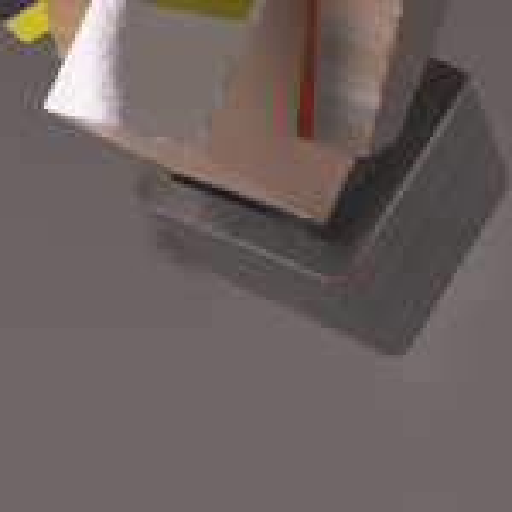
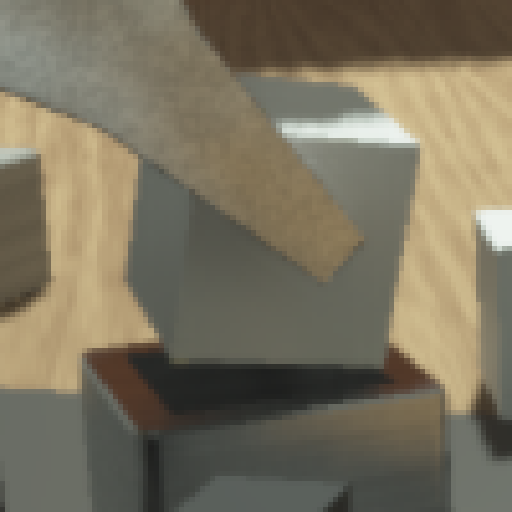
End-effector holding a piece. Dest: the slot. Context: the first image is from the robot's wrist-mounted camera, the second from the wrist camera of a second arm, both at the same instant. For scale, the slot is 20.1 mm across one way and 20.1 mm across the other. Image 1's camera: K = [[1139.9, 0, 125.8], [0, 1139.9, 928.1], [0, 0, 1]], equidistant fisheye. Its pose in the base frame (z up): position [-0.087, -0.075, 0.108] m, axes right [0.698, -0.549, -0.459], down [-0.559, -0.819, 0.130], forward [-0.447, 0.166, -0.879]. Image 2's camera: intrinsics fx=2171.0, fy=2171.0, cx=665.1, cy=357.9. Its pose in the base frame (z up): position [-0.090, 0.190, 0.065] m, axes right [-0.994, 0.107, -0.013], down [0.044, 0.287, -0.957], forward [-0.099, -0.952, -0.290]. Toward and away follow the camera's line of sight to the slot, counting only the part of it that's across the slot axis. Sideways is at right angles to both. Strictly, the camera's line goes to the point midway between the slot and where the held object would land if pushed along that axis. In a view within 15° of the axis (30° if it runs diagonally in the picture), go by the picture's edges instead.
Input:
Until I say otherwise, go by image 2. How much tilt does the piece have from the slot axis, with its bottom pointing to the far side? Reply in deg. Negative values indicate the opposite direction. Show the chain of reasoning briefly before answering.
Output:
If it were straight, the piece would be seen about 74° from end-on
It's seen about 70° from end-on
Its top leans 74 - 70 = 4° to the near side, so its bottom points to the far side
Answer: 4
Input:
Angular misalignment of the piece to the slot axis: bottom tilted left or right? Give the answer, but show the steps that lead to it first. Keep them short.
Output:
Bottom at [251, 324]
20 mm back along its center line: [283, 113]
If it were straight, that would be at [235, 107]
The difference has a component of 46.4 px right
At about 11.5 px/mm, that's 46.4 / 11.5 = 4.0 mm
Its top leans asin(4.0 / 20) = 12° that way, so its bottom points left
Answer: left
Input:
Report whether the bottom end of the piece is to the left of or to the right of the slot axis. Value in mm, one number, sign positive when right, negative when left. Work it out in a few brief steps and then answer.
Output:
Bottom at [251, 324], slot at [256, 368]
Gap along the axis ≈ 3.9 mm
Pushed straight in, it lands at [254, 366]
Its miss has a component of 2.3 px left
Scale that way ≈ 11.12 px/mm
Offset = 2.3 / 11.12 = 0.2 mm
Answer: -0.2
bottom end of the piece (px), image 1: [288, 115]
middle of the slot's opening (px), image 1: [294, 131]
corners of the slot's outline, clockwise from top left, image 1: [261, 34], [425, 87], [329, 242], [169, 179]
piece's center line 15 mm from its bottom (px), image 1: [198, 57]
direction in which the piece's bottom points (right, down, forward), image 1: [0.63, -0.19, 0.75]
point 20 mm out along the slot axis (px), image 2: [241, 153]
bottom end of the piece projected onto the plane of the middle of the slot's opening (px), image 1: [301, 134]
